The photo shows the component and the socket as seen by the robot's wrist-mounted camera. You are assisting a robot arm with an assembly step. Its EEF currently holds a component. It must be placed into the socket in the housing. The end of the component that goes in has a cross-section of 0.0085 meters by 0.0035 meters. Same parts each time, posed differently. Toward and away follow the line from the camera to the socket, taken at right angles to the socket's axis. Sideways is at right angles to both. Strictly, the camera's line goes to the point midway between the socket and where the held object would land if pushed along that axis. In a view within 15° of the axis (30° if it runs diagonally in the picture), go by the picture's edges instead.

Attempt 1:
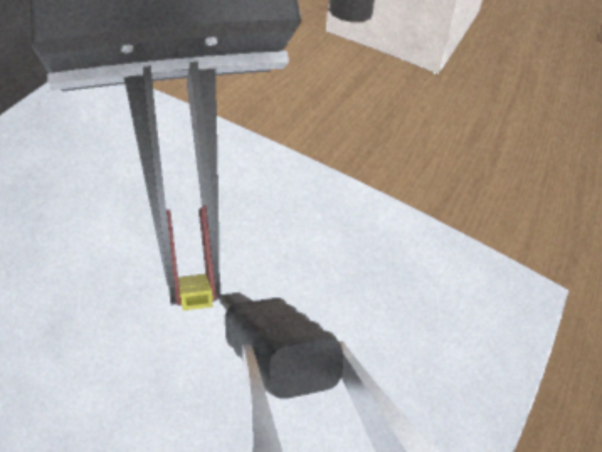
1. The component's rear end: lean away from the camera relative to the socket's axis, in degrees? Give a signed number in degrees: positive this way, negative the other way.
-2
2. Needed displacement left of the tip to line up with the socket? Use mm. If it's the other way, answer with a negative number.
13
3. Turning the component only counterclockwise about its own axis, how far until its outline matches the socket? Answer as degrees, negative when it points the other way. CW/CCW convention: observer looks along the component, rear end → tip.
2
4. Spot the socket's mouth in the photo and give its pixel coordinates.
[197, 300]
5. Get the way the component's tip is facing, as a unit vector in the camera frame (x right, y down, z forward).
[-0.19, -0.10, 0.98]

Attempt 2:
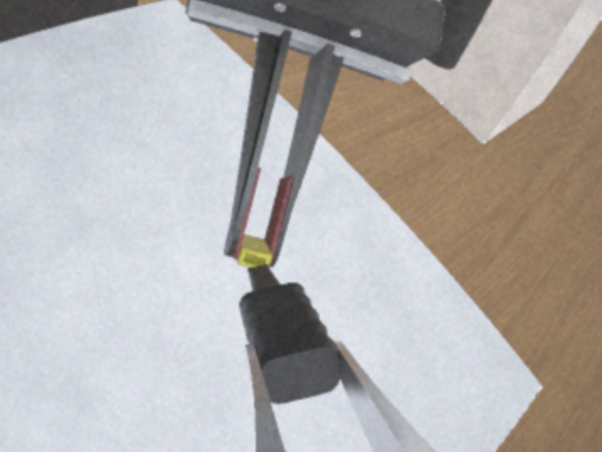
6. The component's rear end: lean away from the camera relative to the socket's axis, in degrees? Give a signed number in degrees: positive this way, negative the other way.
1
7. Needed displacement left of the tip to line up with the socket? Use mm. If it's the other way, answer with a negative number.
0
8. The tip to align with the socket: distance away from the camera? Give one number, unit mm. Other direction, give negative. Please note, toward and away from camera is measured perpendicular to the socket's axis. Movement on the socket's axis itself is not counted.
-1
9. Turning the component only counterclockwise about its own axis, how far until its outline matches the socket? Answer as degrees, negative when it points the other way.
-28
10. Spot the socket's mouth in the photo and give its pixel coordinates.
[254, 260]
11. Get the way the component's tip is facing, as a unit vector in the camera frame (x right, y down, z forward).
[-0.03, -0.27, 0.96]

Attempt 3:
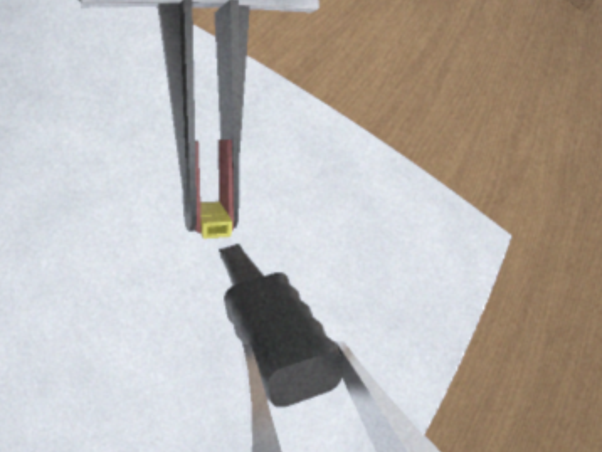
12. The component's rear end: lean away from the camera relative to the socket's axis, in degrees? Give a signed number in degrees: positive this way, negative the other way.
0
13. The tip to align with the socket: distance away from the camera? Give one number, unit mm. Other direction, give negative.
1
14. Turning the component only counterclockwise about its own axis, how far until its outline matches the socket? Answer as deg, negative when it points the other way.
-13
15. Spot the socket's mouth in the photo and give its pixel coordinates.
[217, 230]
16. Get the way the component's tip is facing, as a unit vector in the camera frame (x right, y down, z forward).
[-0.20, -0.39, 0.90]

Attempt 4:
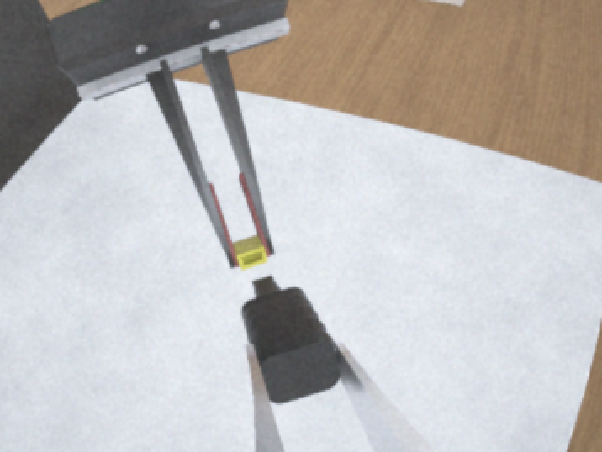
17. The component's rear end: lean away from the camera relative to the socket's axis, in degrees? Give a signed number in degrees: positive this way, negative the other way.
0
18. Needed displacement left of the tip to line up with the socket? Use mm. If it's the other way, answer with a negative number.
0
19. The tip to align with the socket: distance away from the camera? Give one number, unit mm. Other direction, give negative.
-4
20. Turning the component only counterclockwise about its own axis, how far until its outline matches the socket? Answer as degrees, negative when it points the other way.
1
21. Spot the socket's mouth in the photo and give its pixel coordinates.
[252, 259]
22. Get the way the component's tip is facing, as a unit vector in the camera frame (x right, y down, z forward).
[0.00, -0.19, 0.98]

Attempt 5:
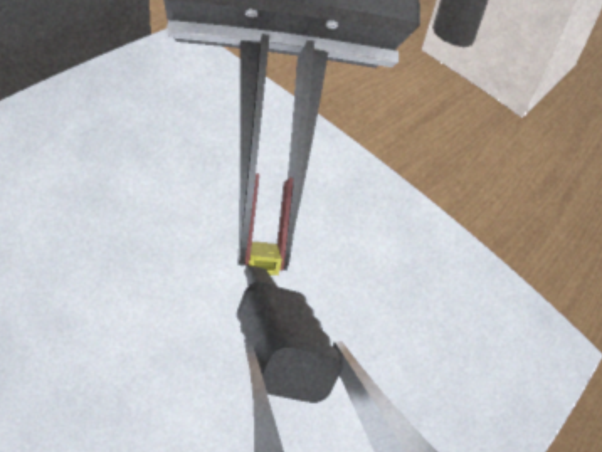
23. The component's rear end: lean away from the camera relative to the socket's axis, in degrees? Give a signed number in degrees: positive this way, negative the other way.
4
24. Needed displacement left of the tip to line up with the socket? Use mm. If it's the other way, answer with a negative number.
-4
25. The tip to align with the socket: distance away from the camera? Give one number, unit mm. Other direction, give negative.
2
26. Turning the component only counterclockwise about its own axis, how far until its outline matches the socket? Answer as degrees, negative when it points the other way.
12
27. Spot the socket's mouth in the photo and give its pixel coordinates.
[265, 265]
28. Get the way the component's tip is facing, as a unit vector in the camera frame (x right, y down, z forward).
[-0.04, -0.27, 0.96]

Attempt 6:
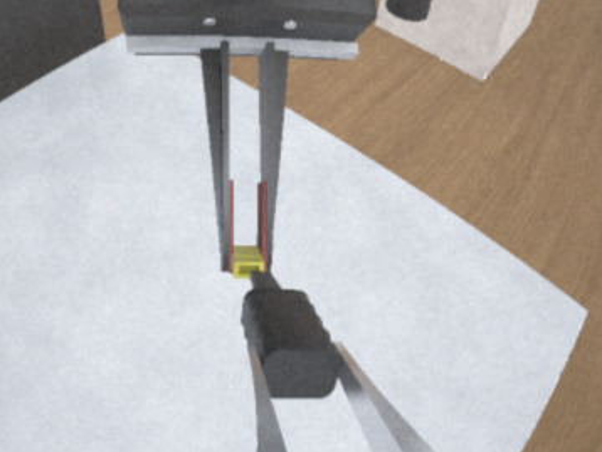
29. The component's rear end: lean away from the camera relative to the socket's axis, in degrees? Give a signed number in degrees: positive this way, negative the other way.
0
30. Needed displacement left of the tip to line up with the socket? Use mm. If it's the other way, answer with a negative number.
4
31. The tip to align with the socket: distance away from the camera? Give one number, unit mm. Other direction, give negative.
0
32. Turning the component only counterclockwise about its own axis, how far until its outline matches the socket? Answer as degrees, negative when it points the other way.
4
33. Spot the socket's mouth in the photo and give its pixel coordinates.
[248, 270]
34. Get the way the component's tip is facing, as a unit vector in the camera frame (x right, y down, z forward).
[-0.01, -0.23, 0.97]

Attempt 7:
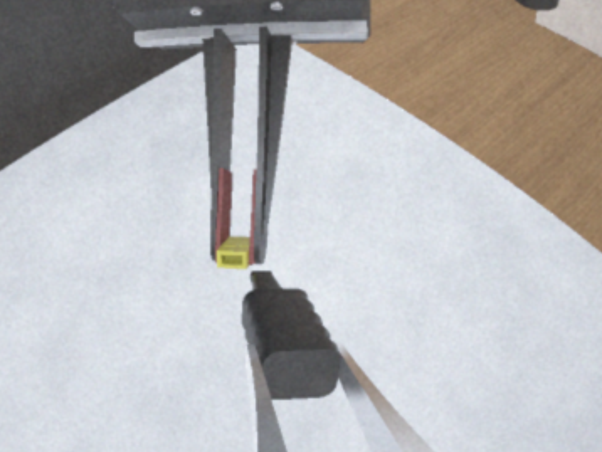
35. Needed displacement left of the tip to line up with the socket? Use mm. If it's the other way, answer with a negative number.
13
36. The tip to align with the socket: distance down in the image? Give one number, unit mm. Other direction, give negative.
-4
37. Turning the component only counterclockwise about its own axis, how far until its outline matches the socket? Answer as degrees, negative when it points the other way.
2
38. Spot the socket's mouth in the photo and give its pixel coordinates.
[231, 260]
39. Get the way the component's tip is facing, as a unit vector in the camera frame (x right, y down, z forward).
[-0.01, -0.23, 0.97]
